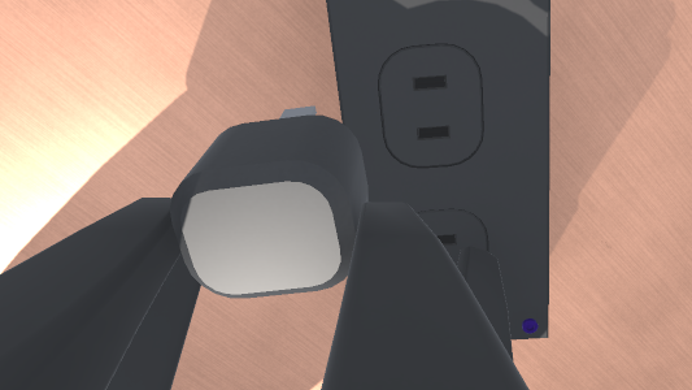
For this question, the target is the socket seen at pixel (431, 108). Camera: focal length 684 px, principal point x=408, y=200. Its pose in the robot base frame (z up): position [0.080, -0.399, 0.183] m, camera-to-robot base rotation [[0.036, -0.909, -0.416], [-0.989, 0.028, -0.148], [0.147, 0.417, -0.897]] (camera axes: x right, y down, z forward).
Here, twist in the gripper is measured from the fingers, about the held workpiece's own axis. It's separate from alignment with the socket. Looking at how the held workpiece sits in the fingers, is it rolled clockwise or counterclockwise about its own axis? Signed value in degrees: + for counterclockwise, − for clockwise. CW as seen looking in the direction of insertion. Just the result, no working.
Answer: +8.7
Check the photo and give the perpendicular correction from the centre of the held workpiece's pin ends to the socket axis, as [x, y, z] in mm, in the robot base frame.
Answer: [-1.1, -25.7, 4.3]
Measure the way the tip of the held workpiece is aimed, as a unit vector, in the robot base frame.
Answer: [0.02, -0.17, -0.98]
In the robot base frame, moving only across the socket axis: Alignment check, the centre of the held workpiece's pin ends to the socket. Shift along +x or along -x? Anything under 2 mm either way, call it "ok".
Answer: ok
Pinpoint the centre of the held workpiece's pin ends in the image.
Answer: x=307, y=139
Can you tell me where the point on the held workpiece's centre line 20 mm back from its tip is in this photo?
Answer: x=289, y=178
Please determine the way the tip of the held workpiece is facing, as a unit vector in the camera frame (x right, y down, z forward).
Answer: [0.03, -0.43, 0.90]
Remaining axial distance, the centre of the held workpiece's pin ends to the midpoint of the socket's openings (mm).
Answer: 27.4 mm
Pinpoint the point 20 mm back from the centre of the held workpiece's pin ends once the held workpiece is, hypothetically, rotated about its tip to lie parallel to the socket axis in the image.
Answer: x=290, y=179
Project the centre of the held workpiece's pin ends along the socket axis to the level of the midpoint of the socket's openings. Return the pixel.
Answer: x=324, y=99
